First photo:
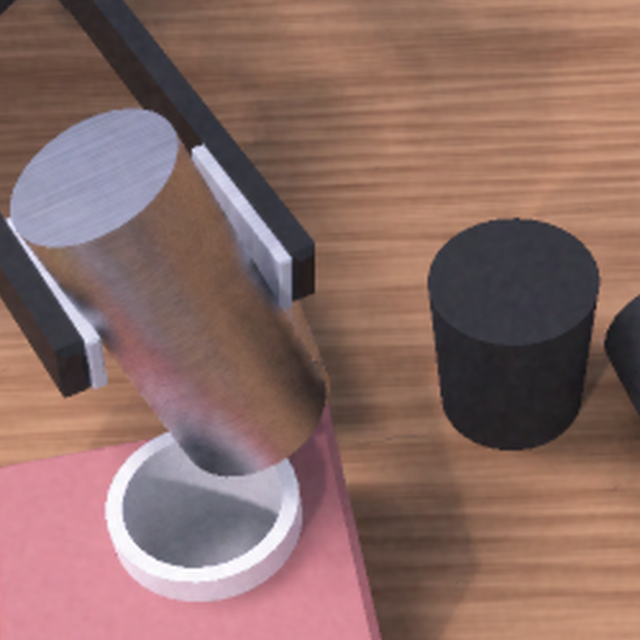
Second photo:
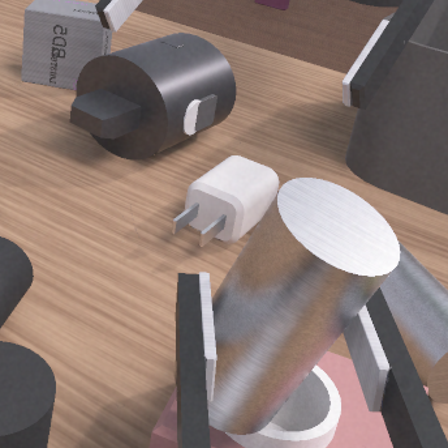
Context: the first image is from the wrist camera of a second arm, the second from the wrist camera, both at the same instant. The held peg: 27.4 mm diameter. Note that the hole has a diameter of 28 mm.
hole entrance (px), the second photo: (276, 389)
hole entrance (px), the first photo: (202, 500)
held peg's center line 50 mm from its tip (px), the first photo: (117, 212)
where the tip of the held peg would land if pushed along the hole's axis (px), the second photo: (220, 402)
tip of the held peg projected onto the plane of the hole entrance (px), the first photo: (257, 434)

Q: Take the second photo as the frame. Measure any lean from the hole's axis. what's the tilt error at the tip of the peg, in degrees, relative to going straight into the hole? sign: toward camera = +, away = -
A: -6°

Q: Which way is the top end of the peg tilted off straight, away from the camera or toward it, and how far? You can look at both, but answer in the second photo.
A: Toward the camera, 6 degrees
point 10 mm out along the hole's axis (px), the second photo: (283, 360)

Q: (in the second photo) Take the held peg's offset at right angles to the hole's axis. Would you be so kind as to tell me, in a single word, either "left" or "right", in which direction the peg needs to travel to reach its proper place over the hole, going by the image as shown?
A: right

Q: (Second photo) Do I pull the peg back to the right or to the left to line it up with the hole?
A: right
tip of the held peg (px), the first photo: (253, 411)
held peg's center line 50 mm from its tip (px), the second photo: (320, 249)
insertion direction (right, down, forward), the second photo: [-0.09, 0.89, 0.45]
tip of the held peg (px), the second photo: (225, 383)
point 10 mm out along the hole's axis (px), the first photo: (193, 465)

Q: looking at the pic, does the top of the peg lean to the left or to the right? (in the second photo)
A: right

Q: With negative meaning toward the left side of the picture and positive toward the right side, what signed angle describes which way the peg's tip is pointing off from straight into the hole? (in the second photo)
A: -16°

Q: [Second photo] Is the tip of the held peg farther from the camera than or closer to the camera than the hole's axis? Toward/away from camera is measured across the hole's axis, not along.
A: closer

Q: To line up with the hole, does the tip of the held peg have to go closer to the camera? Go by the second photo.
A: no
